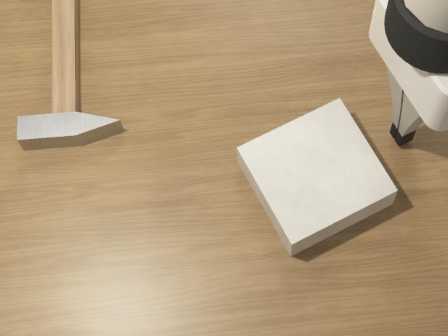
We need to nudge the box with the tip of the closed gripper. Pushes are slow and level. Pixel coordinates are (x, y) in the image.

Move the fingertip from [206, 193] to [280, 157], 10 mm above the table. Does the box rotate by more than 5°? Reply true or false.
true
